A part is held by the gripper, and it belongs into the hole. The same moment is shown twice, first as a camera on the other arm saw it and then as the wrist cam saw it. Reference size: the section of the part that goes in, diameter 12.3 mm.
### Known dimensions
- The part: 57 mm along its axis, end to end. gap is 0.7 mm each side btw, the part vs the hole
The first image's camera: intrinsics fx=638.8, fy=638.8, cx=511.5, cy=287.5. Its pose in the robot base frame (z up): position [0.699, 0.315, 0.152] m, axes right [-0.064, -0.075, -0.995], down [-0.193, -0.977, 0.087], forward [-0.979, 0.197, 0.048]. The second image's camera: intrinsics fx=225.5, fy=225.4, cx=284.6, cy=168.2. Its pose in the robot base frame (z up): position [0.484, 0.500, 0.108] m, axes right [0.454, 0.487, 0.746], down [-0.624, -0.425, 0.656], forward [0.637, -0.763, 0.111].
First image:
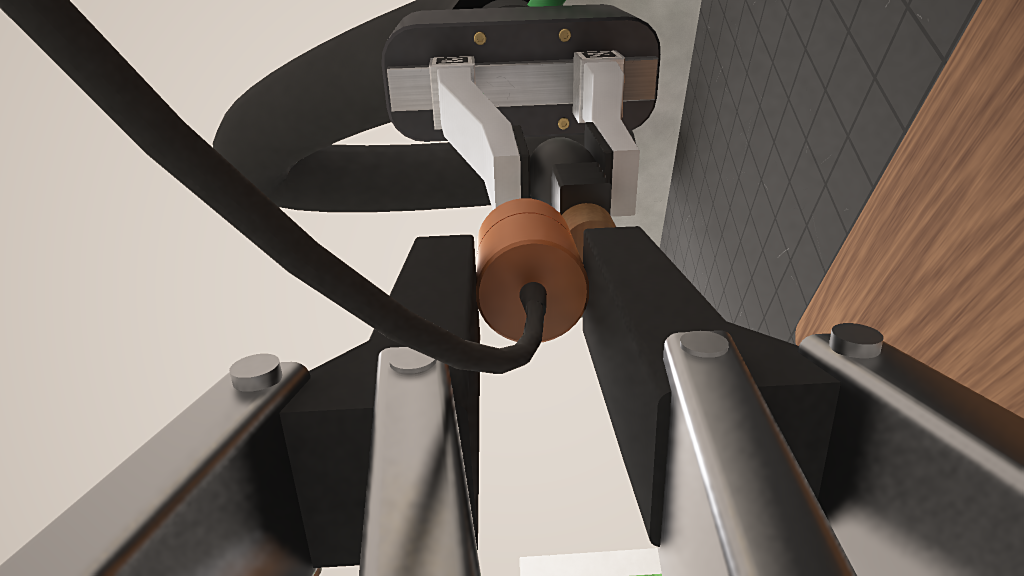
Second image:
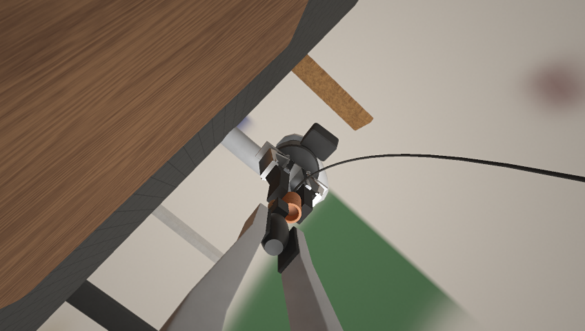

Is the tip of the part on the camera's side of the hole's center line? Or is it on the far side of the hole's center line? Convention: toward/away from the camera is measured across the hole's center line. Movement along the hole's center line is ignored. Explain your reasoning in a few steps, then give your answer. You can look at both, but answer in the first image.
The first image: tip at (591, 247), hole at (524, 244)
The second image: tip at (275, 206), hole at (290, 213)
Let g be the gap along the axis, d the offset away from the first image's camera, and s the offset to the right in the first image
s ≈ 12.3 mm
In the first image it looks -3.0 mm out along the axis: 0.34 g - 0.93 d + 0.14 s = -3.0
In the second image it looks -4.6 mm out along the axis: 0.48 g + 0.55 d - 0.68 s = -4.6
Solving: g = 1.4 mm, d = 5.6 mm
Final answer: Far side
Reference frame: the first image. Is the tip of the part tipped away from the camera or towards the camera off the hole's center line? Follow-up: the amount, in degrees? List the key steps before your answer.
Tip at (591, 247)
50 mm back along its center line: (558, 166)
If it were straight, that would be at (562, 184)
The difference has a component of 18.9 px towards the camera
At about 3.65 px/mm, that's 18.9 / 3.65 = 5.2 mm
Its tail end leans asin(5.2 / 50) = 6° that way, so its tip points away from the camera
Final answer: 6° away
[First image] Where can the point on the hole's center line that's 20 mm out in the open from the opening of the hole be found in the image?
(518, 214)
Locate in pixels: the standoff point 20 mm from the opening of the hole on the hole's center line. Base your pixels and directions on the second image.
(289, 226)
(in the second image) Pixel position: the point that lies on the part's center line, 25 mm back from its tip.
(274, 220)
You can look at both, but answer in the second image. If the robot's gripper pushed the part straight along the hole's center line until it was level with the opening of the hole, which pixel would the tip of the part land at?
(275, 205)
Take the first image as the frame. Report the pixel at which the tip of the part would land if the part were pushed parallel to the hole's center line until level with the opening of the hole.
(592, 250)
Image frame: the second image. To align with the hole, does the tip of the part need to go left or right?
Right
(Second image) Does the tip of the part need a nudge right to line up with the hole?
Yes
